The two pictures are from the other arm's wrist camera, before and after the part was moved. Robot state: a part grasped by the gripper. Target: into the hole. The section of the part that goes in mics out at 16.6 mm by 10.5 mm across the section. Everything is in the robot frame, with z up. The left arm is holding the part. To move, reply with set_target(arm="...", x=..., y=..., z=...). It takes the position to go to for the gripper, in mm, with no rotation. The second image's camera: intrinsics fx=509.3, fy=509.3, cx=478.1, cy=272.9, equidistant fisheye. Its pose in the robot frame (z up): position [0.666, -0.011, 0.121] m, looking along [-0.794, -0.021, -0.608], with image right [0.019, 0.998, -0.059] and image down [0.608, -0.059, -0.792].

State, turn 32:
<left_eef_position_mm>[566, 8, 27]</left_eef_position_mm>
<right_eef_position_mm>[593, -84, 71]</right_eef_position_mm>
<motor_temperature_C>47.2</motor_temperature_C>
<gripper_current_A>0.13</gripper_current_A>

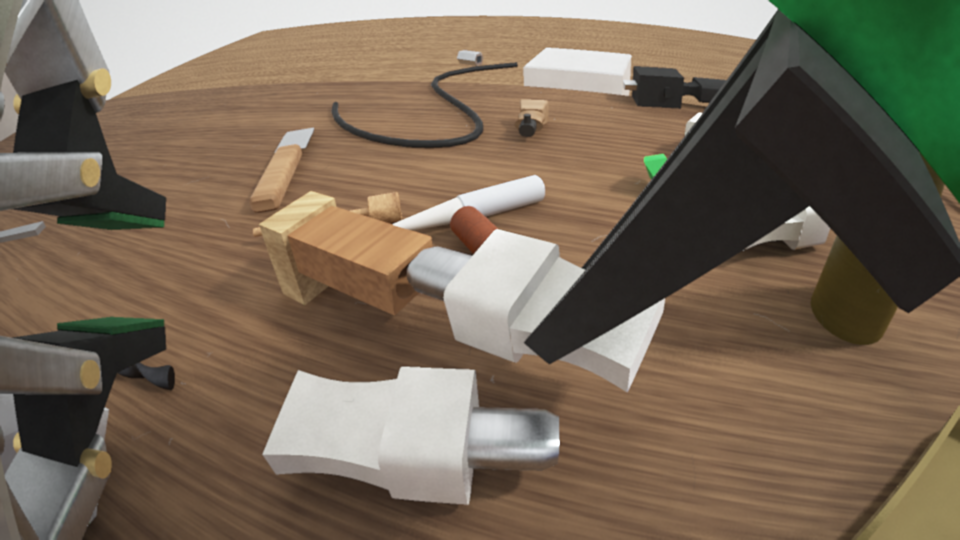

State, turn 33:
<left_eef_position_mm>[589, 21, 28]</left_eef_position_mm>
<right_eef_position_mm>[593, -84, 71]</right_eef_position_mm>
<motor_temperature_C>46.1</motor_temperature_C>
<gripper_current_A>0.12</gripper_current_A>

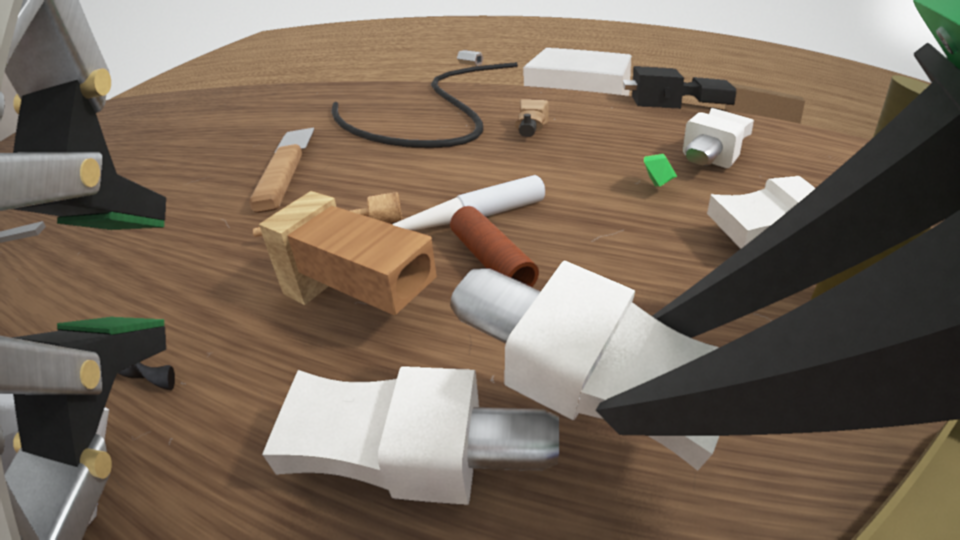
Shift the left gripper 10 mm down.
set_target(arm="left", x=589, y=21, z=18)
